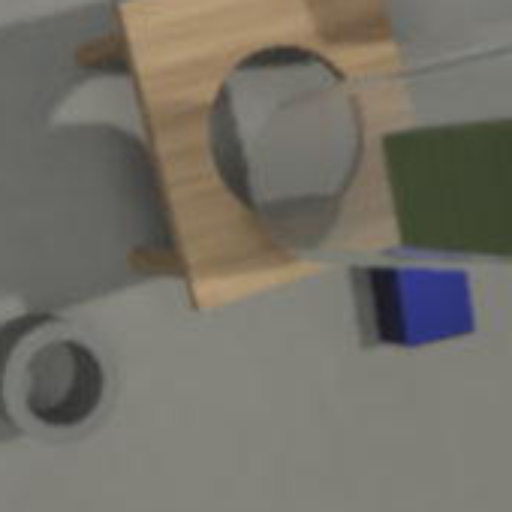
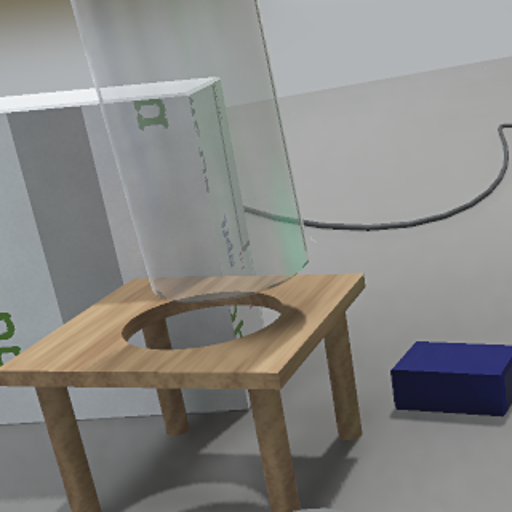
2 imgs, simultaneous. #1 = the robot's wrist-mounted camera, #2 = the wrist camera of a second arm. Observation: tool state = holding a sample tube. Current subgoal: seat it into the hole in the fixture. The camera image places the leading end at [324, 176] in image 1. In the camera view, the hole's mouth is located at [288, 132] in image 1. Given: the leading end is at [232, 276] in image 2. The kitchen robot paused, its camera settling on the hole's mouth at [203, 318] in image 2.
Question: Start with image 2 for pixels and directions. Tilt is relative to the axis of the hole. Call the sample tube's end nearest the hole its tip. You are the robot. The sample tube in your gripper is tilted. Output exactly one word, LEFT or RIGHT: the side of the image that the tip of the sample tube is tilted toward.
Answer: RIGHT
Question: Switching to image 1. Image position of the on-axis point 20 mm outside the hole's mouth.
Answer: [359, 124]
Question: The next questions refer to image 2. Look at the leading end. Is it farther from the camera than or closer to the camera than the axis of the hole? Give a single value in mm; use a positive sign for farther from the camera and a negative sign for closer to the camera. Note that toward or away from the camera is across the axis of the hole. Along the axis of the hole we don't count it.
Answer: -4
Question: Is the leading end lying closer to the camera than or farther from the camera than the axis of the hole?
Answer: closer
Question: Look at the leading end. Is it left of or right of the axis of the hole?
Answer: right
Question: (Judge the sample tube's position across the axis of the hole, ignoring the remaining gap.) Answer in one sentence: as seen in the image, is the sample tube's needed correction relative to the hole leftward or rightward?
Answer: Its needed correction is leftward.
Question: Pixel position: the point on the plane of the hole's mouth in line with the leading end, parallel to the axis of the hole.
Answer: [240, 319]
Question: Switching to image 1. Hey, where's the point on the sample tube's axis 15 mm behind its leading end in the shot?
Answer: [378, 170]
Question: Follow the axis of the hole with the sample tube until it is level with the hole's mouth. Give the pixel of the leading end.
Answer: [297, 177]
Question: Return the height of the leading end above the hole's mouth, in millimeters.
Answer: 8 mm
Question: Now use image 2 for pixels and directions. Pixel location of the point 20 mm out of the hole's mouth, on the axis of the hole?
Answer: [181, 209]
